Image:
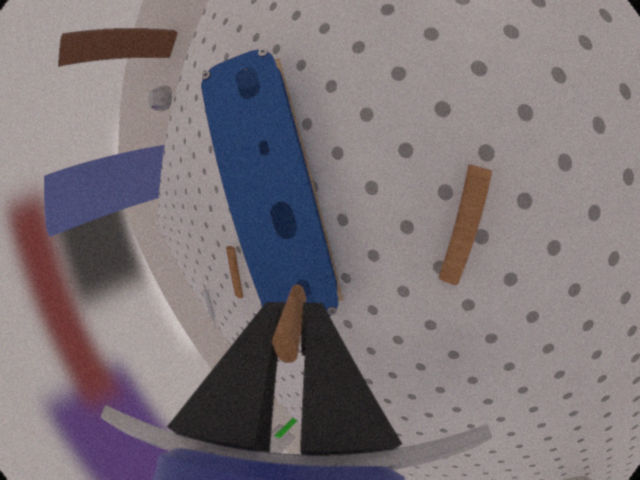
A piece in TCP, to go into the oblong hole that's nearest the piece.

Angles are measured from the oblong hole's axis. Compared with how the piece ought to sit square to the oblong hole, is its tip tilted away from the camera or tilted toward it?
Away from the camera
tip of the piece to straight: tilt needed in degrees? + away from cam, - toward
-9°
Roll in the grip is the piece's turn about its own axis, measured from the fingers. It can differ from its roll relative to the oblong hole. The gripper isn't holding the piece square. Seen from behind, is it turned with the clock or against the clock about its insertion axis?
It's turned against the clock.
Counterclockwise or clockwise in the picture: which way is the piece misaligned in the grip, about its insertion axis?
counterclockwise
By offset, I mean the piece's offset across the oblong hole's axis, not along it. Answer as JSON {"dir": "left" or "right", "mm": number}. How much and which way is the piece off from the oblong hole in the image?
{"dir": "left", "mm": 2.2}
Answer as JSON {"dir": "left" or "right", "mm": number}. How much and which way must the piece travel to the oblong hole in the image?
{"dir": "right", "mm": 2.2}
